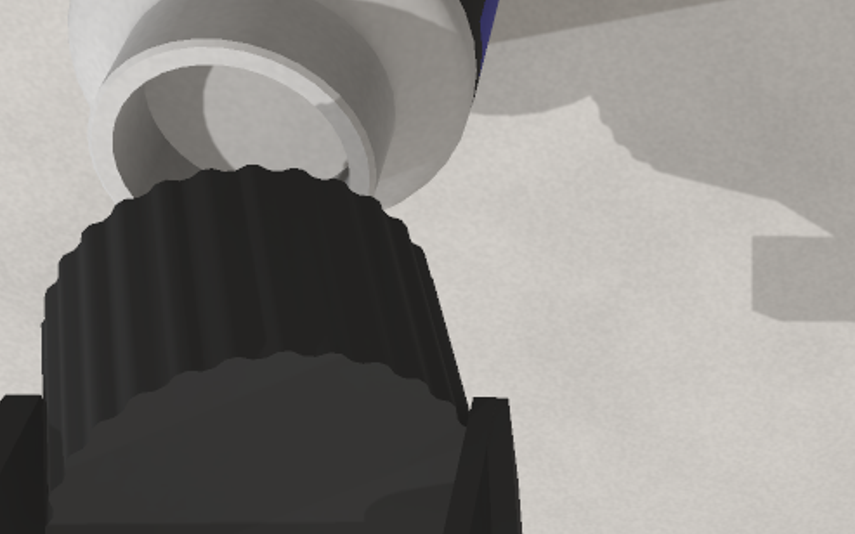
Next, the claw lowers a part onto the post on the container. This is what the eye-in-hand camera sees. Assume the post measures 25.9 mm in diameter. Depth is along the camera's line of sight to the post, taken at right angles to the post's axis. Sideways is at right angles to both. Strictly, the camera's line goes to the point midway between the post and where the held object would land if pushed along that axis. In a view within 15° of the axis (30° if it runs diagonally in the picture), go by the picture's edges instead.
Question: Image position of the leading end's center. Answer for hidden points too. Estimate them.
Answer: (245, 320)

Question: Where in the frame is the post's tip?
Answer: (232, 163)

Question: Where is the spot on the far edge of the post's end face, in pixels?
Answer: (195, 258)

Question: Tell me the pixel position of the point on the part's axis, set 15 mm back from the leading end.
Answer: (263, 438)

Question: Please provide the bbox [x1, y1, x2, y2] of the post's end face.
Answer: [91, 47, 368, 269]

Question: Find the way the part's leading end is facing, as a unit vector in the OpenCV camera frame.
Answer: [-0.33, -0.60, 0.73]

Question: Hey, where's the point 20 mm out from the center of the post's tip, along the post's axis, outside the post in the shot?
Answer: (173, 303)

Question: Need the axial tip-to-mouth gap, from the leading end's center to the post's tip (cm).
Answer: 1.7 cm

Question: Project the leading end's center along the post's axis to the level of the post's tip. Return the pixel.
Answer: (290, 198)

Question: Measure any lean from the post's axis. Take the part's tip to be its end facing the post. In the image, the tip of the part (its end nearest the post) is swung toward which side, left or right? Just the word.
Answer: left

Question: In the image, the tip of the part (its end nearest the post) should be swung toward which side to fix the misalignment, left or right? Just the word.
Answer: right

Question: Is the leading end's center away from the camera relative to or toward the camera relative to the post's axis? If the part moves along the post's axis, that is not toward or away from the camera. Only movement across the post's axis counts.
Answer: Away

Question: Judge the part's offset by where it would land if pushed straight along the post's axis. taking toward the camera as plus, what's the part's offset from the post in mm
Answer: -1 mm

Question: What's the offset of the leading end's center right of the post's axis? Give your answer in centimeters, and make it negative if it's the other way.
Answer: 0.6

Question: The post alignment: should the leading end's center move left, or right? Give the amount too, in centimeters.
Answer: Left, 0.6 cm
